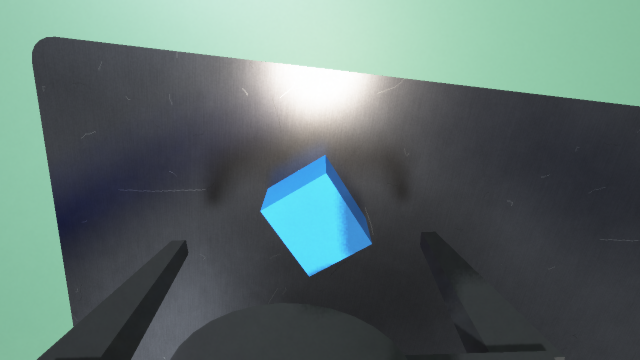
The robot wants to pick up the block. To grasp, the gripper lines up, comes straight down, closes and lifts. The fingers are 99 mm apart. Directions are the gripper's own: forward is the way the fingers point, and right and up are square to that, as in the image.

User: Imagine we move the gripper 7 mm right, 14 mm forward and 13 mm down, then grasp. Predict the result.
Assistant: It slips out as the fingers close.

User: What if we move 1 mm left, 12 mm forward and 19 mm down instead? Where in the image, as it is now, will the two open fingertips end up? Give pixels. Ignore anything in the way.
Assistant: (199, 268) and (409, 261)

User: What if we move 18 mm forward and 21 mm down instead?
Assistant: (206, 263) and (408, 256)
